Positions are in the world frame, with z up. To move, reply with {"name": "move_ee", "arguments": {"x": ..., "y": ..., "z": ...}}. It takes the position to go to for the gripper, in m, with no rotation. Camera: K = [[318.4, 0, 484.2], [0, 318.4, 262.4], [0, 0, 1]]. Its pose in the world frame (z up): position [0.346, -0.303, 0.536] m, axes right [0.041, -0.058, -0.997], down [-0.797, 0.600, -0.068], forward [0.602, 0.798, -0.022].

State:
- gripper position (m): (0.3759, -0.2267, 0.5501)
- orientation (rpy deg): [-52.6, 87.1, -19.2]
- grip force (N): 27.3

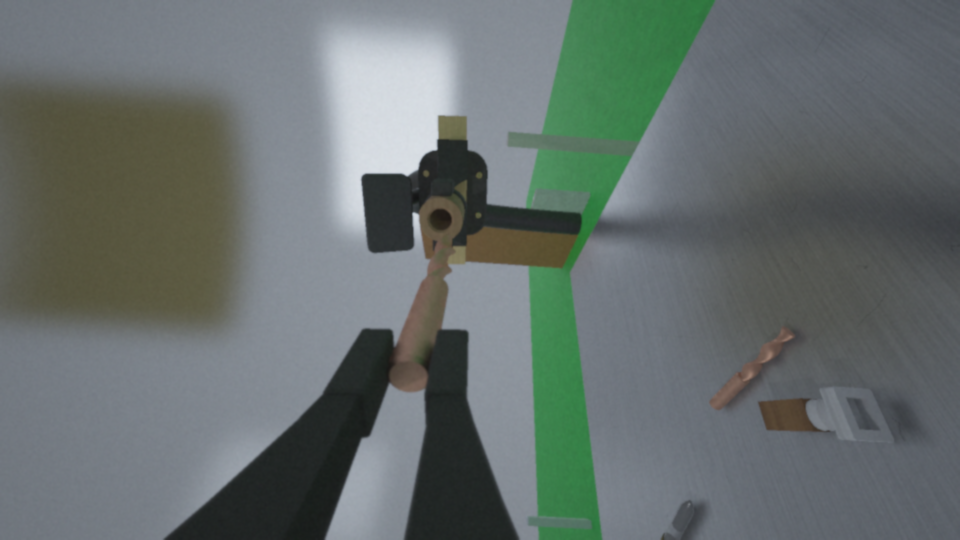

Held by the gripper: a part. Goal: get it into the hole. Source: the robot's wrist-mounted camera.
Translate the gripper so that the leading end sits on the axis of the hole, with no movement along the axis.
{"name": "move_ee", "arguments": {"x": 0.3810, "y": -0.2347, "z": 0.5552}}
